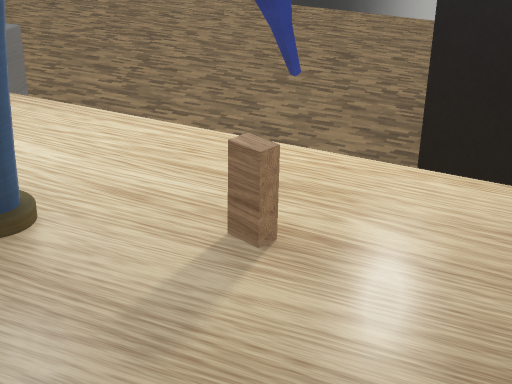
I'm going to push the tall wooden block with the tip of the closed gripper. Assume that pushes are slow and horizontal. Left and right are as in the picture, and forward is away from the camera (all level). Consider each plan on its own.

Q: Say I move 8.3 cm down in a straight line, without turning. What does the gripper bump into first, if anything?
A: Nothing

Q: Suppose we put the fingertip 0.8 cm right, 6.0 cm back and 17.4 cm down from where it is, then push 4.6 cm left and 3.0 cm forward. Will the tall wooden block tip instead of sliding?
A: No

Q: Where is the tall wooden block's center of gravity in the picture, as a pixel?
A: (253, 190)

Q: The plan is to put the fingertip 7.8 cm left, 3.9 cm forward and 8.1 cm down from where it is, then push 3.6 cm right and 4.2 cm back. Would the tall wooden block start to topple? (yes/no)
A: yes

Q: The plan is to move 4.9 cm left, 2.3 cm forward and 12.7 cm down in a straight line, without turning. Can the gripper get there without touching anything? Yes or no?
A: No

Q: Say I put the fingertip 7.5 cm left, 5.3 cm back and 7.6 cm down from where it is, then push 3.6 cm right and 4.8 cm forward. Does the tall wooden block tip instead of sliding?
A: Yes

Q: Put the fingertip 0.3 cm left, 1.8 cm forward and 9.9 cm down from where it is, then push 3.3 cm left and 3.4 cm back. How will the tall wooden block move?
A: It starts to tip over.

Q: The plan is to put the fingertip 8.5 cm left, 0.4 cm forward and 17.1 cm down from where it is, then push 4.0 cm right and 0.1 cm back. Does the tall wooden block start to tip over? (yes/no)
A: no

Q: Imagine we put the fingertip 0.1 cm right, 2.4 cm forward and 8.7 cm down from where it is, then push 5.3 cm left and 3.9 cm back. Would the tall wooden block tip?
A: Yes
